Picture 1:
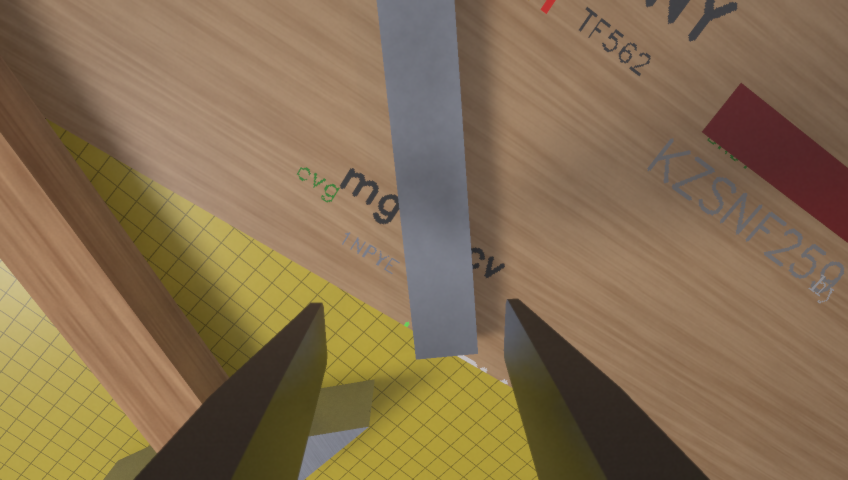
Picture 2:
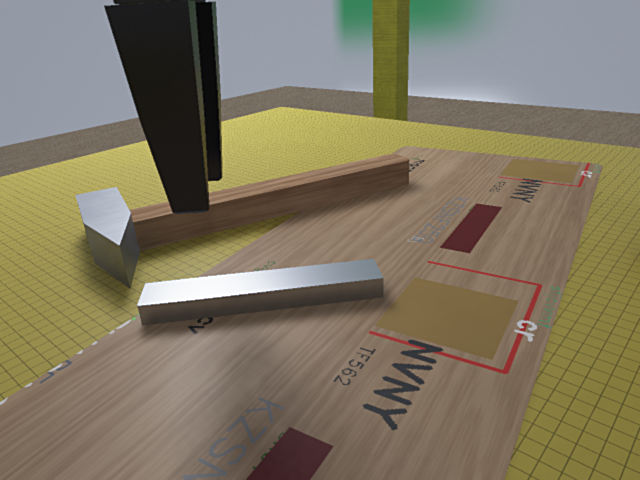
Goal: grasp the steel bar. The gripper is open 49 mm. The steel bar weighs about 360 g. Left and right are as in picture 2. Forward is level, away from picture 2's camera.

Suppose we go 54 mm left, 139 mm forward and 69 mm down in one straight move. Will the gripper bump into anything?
Yes
